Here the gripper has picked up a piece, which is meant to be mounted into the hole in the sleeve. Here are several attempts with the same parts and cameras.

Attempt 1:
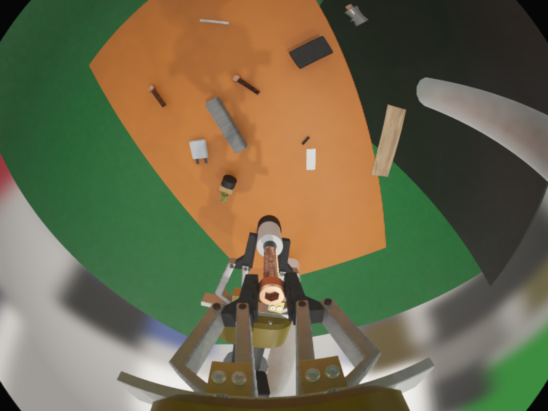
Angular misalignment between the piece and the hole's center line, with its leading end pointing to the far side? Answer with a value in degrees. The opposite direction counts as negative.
0
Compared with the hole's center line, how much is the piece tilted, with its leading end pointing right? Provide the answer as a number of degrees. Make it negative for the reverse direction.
0
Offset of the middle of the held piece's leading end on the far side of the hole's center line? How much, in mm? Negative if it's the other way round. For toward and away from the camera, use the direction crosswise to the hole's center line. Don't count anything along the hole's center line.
0
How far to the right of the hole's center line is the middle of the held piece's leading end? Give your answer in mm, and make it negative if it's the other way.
0
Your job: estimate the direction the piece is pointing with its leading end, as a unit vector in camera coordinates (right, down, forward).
[-0.04, -0.28, 0.96]

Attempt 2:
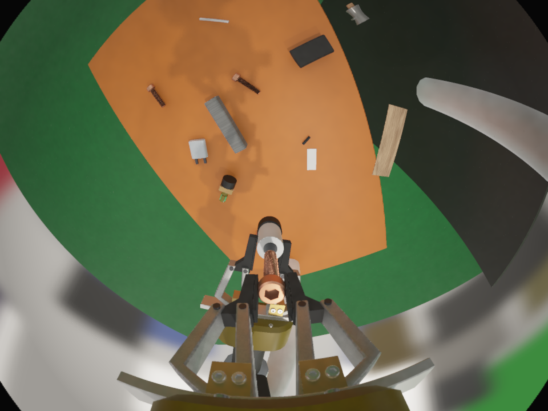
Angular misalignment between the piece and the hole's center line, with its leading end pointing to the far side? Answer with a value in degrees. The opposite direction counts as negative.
5
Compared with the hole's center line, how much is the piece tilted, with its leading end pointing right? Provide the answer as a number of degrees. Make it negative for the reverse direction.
0
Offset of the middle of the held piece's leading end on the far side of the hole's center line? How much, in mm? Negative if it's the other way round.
4
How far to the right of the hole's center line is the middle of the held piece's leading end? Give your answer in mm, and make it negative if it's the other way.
0
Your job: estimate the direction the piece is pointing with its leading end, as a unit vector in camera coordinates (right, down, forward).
[-0.03, -0.19, 0.98]

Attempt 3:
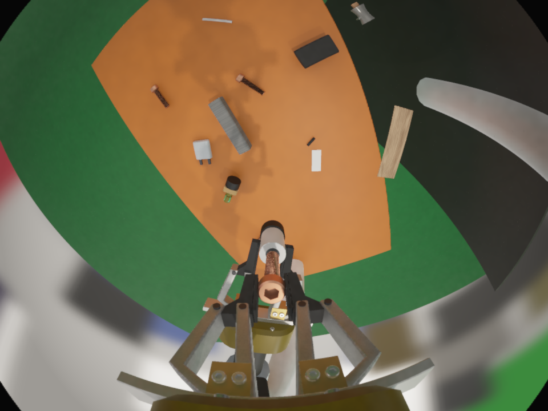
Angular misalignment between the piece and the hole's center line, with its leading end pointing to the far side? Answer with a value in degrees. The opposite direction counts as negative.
7
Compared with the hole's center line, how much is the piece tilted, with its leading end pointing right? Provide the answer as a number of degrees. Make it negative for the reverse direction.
1
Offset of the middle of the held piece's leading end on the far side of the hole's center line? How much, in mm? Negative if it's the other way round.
0
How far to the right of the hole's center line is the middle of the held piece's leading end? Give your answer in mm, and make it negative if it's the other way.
0
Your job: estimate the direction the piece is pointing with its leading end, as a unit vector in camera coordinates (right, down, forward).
[0.01, -0.17, 0.99]
